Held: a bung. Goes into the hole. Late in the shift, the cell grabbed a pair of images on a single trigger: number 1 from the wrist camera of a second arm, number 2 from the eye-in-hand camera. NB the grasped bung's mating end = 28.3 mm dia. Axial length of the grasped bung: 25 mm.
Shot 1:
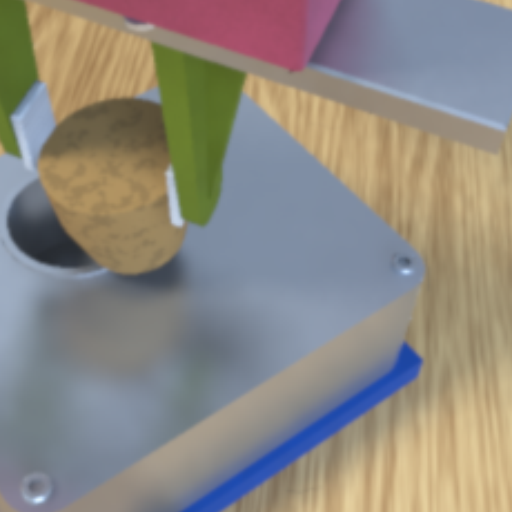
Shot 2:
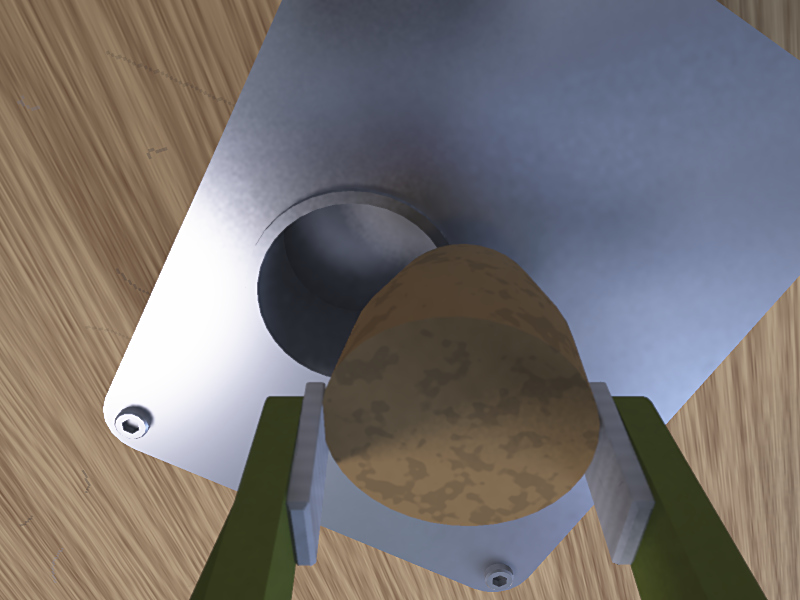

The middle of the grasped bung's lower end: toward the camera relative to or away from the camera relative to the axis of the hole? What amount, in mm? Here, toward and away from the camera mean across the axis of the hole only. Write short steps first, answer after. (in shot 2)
Shot 2: leading end at x=463, y=311, hole at x=354, y=297
Shot 1: leading end at x=136, y=232, hole at x=73, y=216
Let g be the gap along the axis, d the offset away from shot 2's camera, and s the offset to the right in shot 2
s ≈ 15.6 mm
In shot 2 it looks -0.1 mm out along the axis: 0.42 g + 0.89 d - 0.18 s = -0.1
In shot 1 it looks -4.3 mm out along the axis: 0.66 g - 0.65 d - 0.37 s = -4.3
Solving: g = 3.6 mm, d = 1.4 mm
Answer: away, 1.4 mm
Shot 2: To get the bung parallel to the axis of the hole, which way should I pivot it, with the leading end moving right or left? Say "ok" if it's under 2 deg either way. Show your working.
Leading end at x=463, y=311
20 mm back along its center line: x=458, y=402
If it were straight, that would be at x=480, y=387
The difference has a component of 22.4 px left
At about 8.73 px/mm, that's 22.4 / 8.73 = 2.6 mm
Its rear end leans asin(2.6 / 20) = 7° that way, so its leading end points right
Answer: left
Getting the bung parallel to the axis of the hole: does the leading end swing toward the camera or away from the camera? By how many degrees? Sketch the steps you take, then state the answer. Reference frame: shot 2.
Leading end at x=463, y=311
20 mm back along its center line: x=458, y=402
If it were straight, that would be at x=480, y=387
The difference has a component of 15.4 px away from the camera
At about 7.36 px/mm, that's 15.4 / 7.36 = 2.1 mm
Its rear end leans asin(2.1 / 20) = 6° that way, so its leading end points toward the camera
Answer: away, 6 deg
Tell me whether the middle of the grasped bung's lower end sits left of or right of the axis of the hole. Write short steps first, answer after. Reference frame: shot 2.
Leading end at x=463, y=311, hole at x=354, y=297
Gap along the axis ≈ 3.6 mm
Pushed straight in, it lands at x=460, y=300
Its miss has a component of 105.9 px right
Scale that way ≈ 6.78 px/mm
Offset = 105.9 / 6.78 = 15.6 mm
Answer: right
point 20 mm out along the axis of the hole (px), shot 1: x=68, y=151
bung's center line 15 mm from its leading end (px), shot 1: x=123, y=186
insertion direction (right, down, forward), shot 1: [-0.05, 0.69, 0.72]
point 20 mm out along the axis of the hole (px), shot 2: x=344, y=367
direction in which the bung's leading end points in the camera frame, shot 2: [0.11, -0.51, 0.85]
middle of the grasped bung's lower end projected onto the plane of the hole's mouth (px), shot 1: x=136, y=243
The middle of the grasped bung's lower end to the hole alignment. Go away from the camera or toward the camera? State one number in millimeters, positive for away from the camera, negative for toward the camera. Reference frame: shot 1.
8.4
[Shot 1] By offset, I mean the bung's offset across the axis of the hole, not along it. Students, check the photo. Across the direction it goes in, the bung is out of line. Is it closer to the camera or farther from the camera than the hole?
Closer
